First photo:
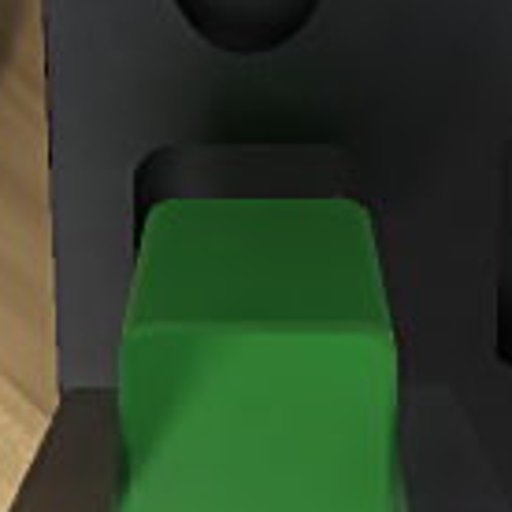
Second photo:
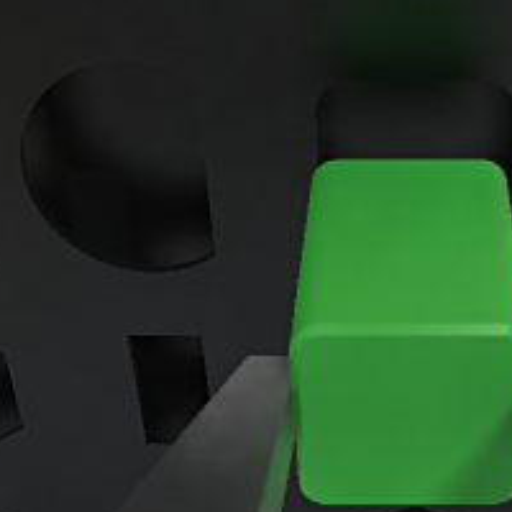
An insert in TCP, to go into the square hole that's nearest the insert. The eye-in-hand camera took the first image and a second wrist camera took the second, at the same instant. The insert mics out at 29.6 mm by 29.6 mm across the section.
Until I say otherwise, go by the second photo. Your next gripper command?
It's lined up and straight, so slide it straight in.
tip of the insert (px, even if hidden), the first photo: [258, 301]
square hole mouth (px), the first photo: [250, 254]
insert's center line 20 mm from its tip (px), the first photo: [258, 360]
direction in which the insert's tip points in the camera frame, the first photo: [0.01, -0.25, 0.97]
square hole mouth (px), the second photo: [416, 173]
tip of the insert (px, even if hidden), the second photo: [409, 242]
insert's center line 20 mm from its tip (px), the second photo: [409, 312]
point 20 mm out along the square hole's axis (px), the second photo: [416, 231]
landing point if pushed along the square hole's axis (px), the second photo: [409, 178]
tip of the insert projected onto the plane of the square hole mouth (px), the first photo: [257, 248]
